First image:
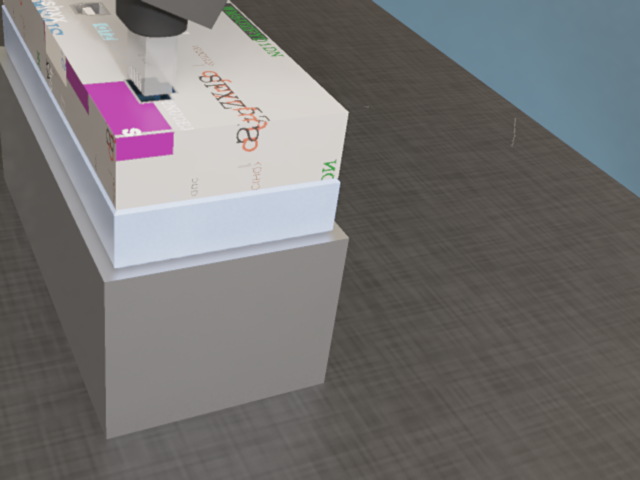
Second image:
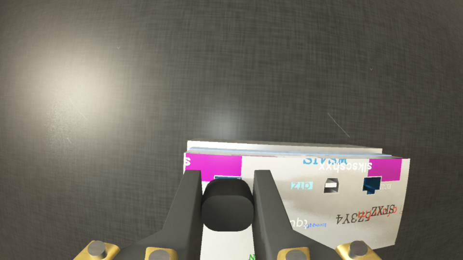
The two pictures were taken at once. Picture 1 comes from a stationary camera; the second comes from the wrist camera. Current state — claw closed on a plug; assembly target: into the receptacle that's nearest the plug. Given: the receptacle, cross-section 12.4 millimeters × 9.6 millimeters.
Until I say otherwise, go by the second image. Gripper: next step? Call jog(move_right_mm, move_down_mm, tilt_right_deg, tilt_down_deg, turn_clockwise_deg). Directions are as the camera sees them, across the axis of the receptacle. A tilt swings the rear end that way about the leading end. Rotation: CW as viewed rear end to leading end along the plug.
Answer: jog(0.2, 0.0, 1, -1, 3)
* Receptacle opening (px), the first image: (148, 89)
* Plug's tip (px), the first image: (148, 84)
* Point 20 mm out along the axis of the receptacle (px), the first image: (150, 6)
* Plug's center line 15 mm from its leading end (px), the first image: (151, 22)
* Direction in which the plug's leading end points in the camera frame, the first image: [-0.14, 0.82, 0.56]
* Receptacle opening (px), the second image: (227, 184)
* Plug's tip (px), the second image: (227, 185)
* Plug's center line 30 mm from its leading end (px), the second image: (227, 207)
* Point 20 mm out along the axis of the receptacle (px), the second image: (229, 196)
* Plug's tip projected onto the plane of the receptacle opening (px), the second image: (227, 184)
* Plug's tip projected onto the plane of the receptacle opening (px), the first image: (148, 90)
